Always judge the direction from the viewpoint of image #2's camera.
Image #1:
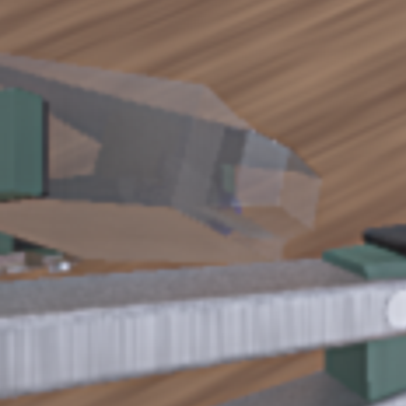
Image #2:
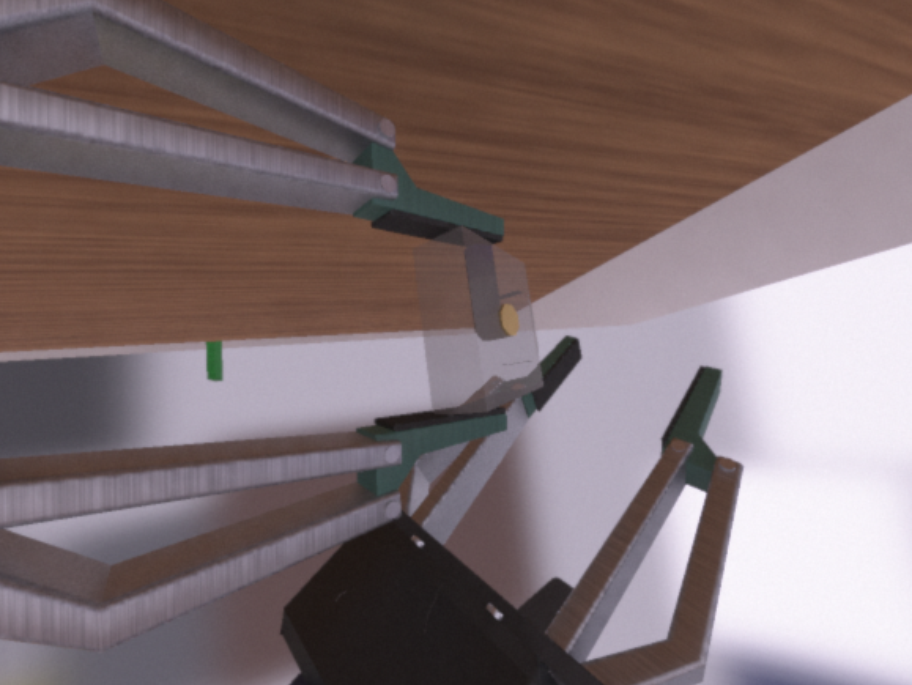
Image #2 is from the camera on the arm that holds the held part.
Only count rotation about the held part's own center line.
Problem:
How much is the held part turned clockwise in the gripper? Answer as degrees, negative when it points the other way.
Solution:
-9
